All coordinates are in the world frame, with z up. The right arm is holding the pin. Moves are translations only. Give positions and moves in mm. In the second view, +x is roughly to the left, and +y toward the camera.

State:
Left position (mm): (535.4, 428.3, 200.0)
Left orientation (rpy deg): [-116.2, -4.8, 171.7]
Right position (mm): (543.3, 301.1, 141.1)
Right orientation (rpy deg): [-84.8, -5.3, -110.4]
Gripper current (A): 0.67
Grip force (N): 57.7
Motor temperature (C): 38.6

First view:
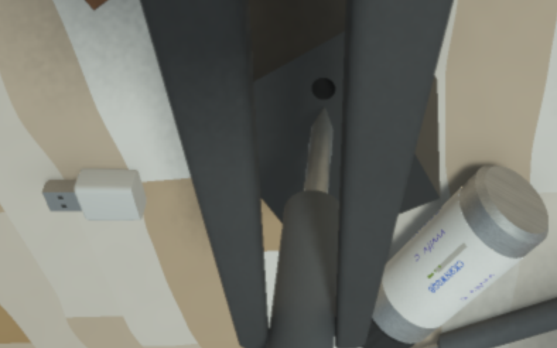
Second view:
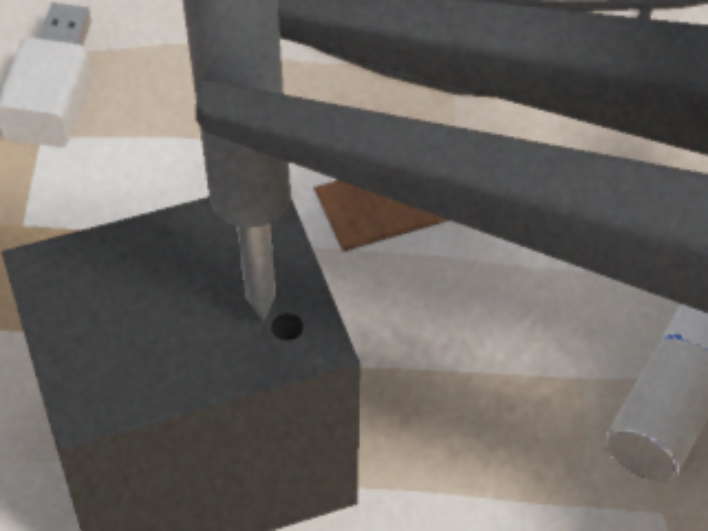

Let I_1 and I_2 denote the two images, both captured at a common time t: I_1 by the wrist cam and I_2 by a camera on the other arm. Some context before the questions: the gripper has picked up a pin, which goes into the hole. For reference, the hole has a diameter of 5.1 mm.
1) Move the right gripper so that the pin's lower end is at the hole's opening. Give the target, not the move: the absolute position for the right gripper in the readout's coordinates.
(539.7, 302.1, 139.6)
